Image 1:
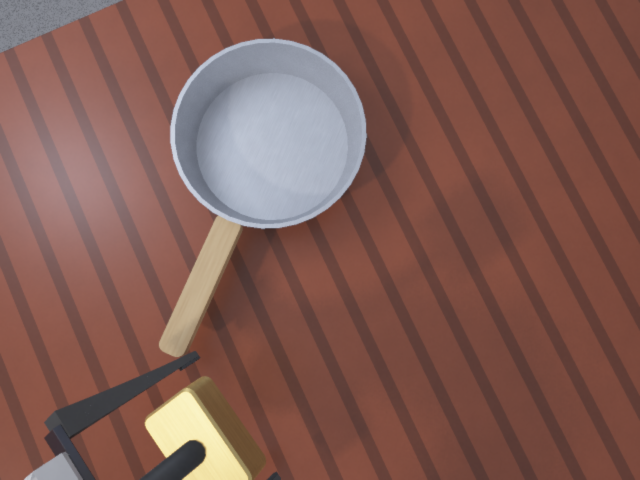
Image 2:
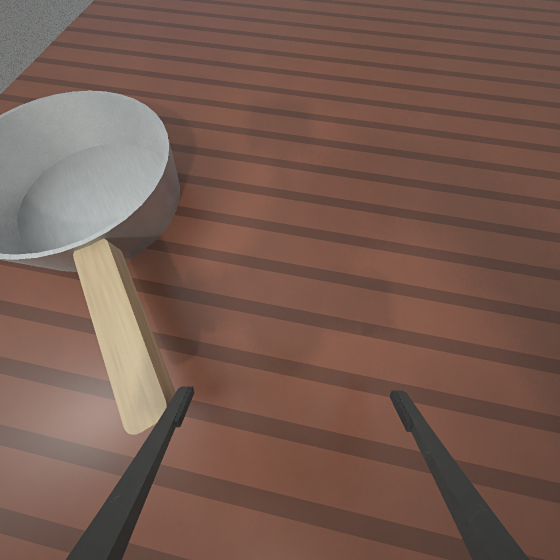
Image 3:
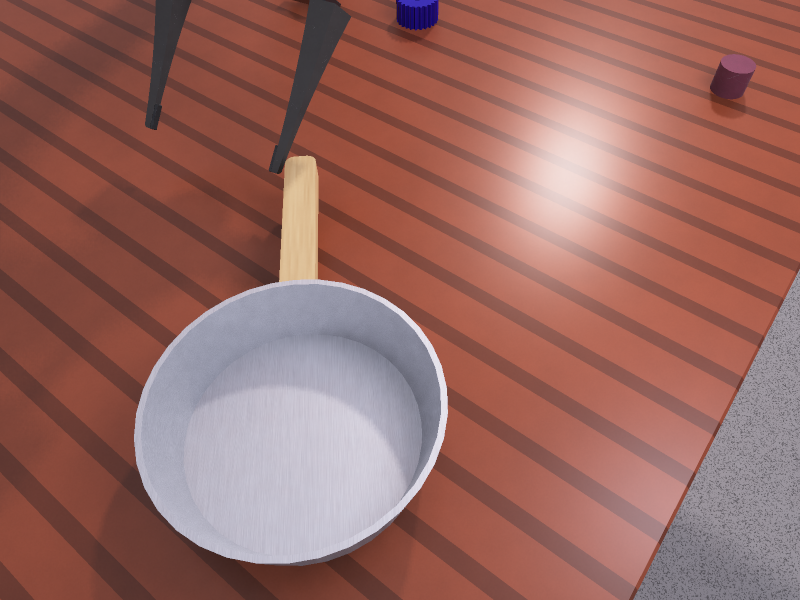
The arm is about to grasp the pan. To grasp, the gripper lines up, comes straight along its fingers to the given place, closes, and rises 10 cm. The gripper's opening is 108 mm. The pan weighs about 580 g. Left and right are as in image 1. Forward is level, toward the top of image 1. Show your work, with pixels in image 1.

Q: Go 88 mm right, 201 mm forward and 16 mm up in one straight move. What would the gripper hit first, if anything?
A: Path of the gripper's tip: (236, 414) to (346, 165)
Height above the table: 32 mm to 48 mm
After 3 mm, a finger hits the pan at (181, 355).
Answer: The pan
